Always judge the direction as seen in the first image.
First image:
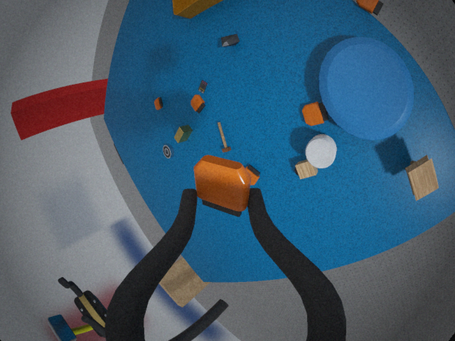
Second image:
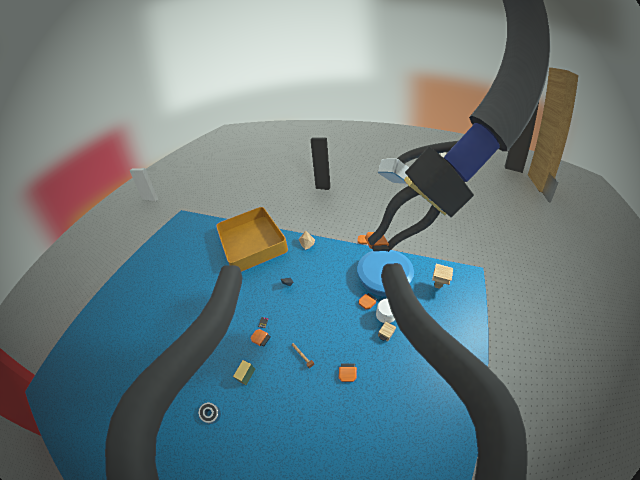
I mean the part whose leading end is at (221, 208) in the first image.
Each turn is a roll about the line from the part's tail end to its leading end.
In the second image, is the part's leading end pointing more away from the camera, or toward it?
toward
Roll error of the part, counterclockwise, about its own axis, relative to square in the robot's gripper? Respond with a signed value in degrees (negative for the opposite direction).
-26
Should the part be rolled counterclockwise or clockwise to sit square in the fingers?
counterclockwise
